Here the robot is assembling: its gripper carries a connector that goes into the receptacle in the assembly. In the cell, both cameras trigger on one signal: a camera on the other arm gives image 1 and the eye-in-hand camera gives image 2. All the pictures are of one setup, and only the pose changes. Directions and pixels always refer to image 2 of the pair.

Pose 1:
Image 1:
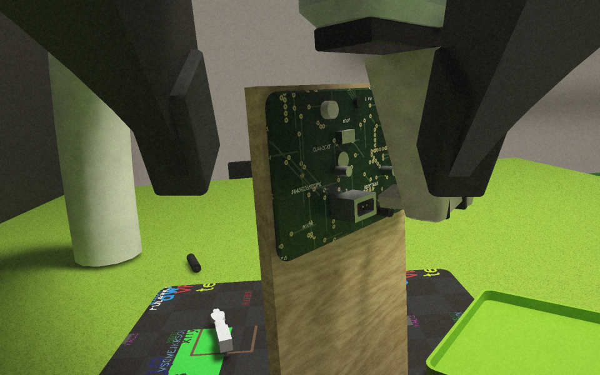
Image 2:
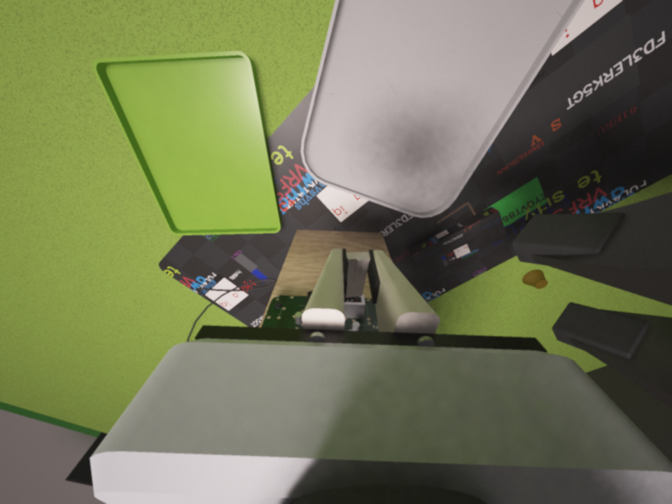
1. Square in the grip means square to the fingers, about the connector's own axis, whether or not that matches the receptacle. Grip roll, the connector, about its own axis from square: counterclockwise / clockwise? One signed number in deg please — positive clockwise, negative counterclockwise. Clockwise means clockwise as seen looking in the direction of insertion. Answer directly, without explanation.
-13
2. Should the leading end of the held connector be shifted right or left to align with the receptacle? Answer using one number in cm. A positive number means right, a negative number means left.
0.05
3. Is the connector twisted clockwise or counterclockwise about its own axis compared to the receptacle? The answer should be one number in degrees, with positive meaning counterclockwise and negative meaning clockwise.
13
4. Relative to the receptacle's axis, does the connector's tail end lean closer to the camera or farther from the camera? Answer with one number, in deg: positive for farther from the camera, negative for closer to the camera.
-2
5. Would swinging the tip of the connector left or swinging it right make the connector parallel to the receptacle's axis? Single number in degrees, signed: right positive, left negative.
3
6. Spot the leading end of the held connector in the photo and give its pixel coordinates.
(351, 293)

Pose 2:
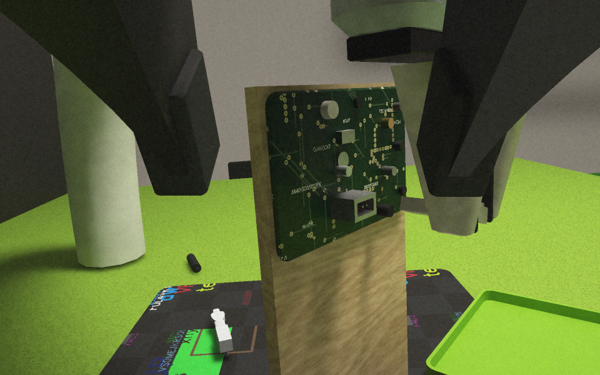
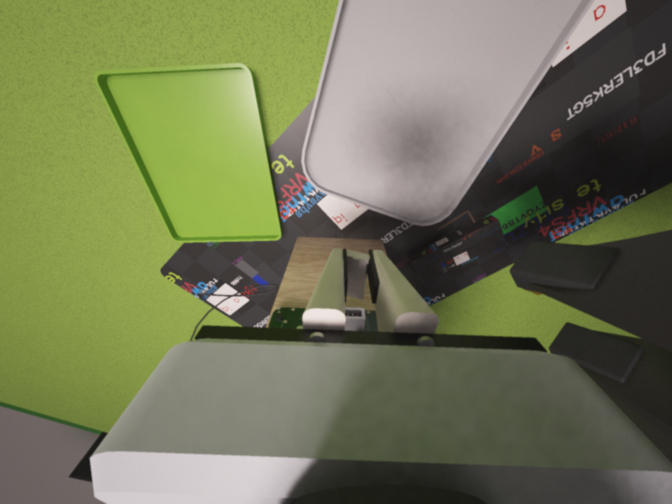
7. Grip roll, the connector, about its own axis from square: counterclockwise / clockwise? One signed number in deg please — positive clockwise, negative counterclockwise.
20
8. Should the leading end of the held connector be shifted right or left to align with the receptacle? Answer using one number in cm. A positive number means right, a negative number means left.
0.04
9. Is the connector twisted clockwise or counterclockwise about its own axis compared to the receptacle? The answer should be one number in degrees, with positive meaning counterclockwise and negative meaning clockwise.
-20
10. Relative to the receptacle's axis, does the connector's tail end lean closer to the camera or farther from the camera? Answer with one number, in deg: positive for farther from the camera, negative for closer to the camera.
0
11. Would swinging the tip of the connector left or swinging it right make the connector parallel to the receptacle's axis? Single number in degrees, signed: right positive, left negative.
0
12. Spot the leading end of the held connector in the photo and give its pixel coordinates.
(353, 294)

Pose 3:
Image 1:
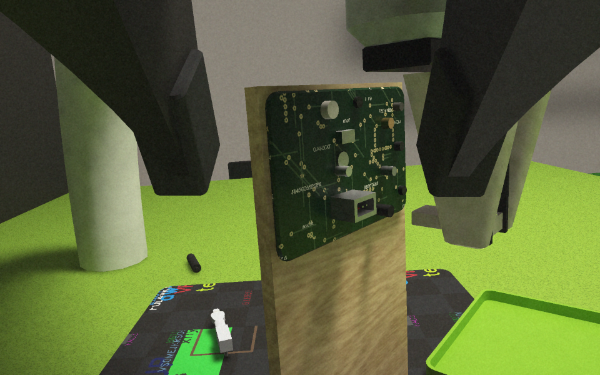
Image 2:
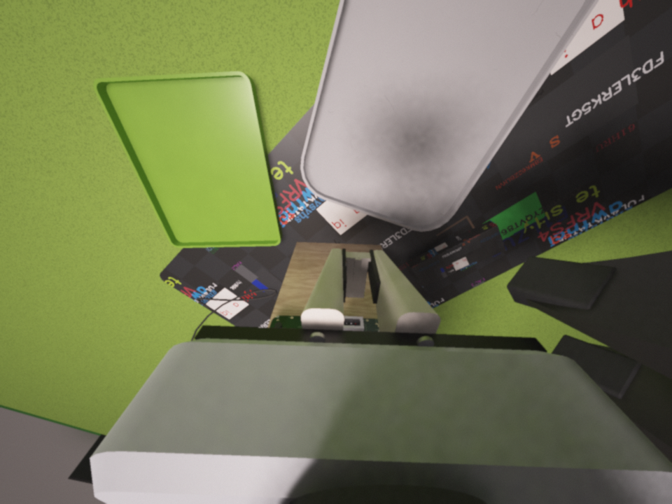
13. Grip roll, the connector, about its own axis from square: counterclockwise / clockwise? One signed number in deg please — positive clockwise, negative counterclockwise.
0
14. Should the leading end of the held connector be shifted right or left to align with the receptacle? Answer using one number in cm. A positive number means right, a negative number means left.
0.00
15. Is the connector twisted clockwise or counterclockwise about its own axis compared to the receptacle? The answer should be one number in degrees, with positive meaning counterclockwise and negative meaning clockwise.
0
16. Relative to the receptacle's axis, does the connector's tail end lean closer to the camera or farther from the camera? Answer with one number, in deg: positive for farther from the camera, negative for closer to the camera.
0
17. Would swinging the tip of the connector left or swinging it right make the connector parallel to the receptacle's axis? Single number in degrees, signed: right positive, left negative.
0
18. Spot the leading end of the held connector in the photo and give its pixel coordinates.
(354, 294)
